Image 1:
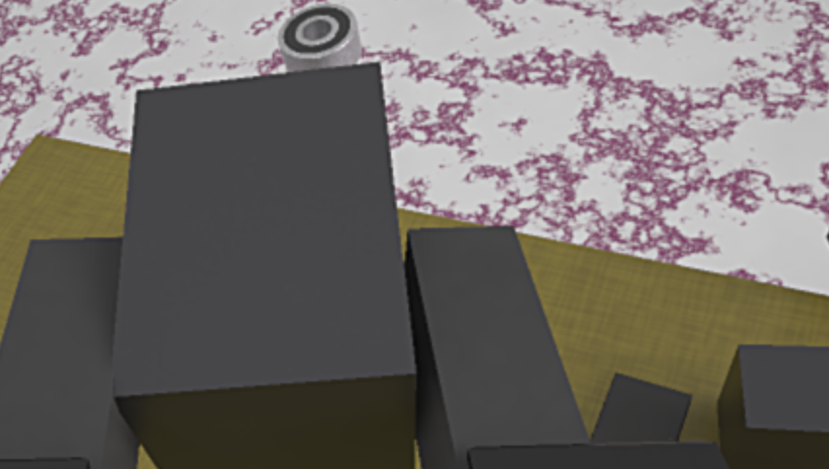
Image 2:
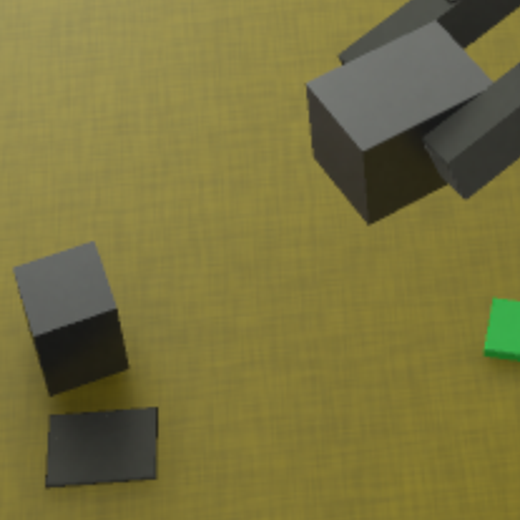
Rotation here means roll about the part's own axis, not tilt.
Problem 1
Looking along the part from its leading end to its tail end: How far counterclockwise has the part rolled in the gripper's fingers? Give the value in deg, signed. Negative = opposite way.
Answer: -7
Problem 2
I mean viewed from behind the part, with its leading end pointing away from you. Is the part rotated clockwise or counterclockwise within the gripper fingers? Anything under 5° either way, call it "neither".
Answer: counterclockwise
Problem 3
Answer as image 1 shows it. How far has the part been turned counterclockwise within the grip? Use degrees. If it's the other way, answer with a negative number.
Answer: 7
